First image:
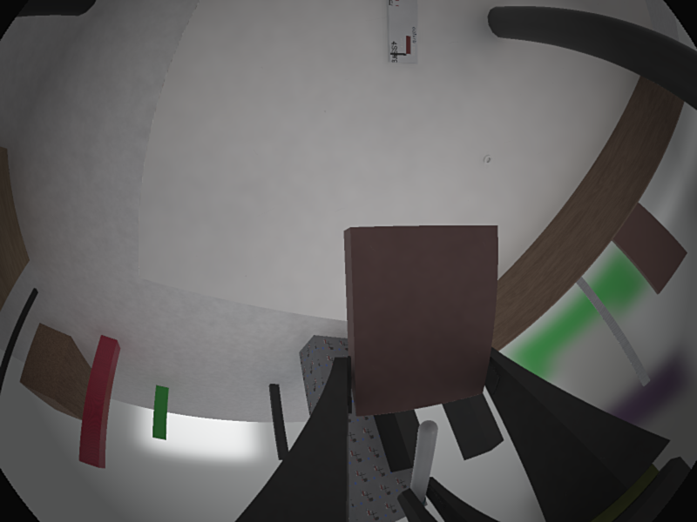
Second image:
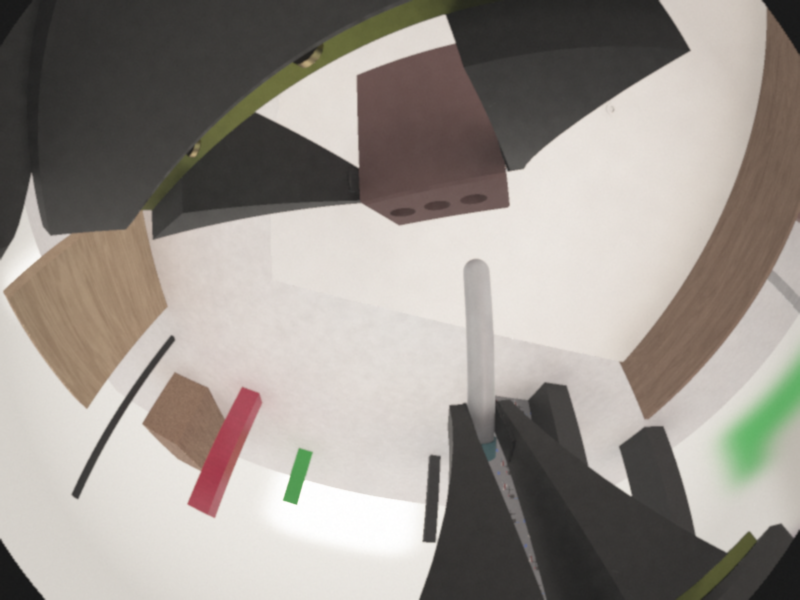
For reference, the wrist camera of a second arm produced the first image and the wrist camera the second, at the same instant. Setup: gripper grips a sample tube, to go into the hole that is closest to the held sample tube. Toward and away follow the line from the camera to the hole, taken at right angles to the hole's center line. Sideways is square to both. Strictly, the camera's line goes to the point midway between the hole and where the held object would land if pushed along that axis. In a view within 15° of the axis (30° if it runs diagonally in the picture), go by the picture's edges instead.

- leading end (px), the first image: (429, 421)
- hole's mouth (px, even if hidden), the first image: (437, 382)
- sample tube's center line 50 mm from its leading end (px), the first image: (421, 473)
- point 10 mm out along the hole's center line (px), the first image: (436, 395)
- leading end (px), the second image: (475, 259)
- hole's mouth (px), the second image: (473, 199)
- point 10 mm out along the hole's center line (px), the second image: (476, 218)
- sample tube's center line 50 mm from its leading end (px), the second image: (480, 370)
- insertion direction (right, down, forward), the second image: [-0.08, -1.00, 0.06]
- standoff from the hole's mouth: 29.3 mm
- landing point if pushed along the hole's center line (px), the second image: (467, 199)
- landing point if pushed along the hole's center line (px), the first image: (434, 384)
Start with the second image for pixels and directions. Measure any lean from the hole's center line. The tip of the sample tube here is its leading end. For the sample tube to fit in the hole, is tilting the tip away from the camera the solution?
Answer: No
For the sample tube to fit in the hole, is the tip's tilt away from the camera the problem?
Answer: Yes
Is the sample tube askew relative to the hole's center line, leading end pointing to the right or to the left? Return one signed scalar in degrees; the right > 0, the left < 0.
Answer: 1.4
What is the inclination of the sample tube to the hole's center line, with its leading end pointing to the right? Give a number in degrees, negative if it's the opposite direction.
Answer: 1.4
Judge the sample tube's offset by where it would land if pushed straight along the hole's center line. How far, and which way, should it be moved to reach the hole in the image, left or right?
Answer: 3.1 mm right
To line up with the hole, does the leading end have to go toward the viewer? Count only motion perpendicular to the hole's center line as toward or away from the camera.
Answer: no
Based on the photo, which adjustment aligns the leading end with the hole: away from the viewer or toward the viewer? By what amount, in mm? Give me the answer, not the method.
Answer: away, 1.5 mm
